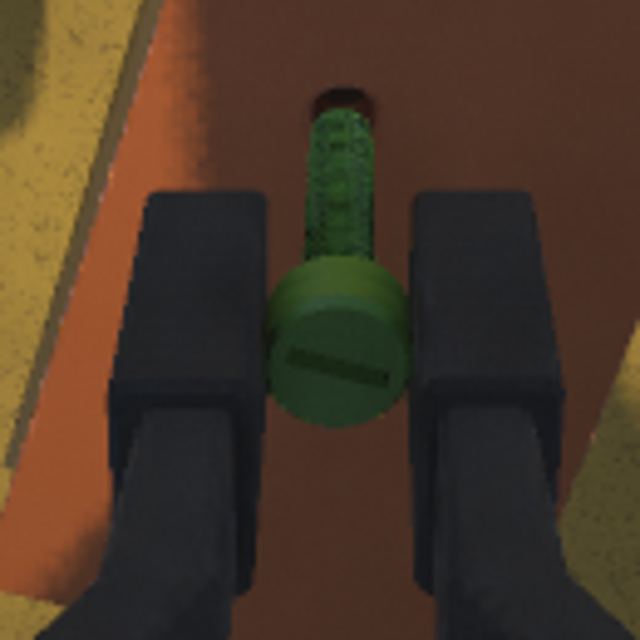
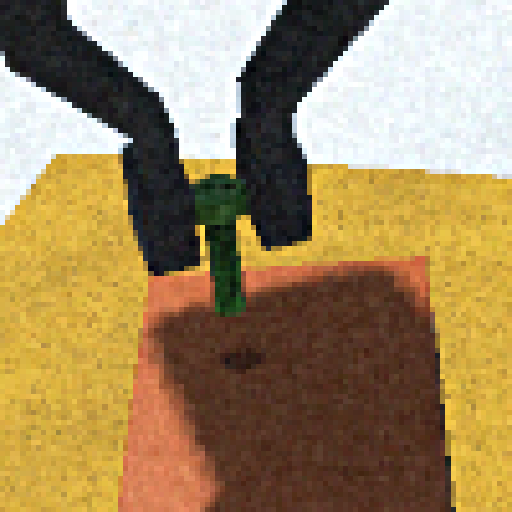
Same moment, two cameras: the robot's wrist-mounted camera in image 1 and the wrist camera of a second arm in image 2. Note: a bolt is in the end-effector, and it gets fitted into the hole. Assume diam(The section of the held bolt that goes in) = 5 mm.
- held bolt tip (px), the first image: (341, 135)
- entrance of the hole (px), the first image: (343, 122)
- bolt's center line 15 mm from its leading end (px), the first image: (339, 279)
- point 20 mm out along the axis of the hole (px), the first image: (340, 306)
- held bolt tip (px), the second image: (230, 308)
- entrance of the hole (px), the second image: (242, 356)
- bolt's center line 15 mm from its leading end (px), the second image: (220, 228)
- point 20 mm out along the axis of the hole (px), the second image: (228, 251)
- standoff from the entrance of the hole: 7.0 mm
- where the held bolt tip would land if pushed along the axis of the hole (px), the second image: (235, 344)
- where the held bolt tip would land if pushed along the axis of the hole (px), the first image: (342, 81)
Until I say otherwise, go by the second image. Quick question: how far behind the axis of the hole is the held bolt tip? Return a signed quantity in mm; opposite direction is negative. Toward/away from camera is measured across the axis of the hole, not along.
3.7
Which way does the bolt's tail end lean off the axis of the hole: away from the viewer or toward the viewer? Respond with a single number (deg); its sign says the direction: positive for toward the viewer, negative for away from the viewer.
0
